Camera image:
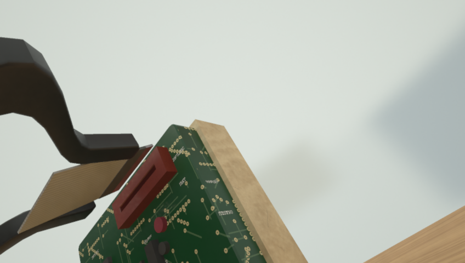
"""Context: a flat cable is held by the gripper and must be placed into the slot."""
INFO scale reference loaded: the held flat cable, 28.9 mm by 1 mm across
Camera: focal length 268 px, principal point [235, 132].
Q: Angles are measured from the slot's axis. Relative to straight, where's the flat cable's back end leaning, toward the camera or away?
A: It's leaning toward the camera.

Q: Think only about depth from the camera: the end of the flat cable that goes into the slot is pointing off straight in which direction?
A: Away from the camera

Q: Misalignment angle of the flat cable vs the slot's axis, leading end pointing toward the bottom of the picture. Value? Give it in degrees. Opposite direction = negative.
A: -18

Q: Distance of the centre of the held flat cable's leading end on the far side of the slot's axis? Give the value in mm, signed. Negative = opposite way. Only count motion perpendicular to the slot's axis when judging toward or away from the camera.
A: -1.8

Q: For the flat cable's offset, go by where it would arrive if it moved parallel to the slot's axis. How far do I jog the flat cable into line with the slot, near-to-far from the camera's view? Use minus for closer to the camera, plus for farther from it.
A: +1.8 mm
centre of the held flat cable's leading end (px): [134, 168]
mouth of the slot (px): [136, 189]
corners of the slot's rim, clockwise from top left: [153, 164], [155, 168], [120, 212], [119, 208]
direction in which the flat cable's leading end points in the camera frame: [0.39, -0.15, 0.91]
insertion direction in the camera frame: [0.64, 0.14, 0.76]
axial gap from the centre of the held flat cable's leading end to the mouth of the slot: 2.5 mm
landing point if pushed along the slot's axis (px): [140, 168]
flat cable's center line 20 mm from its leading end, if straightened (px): [81, 166]
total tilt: 24°
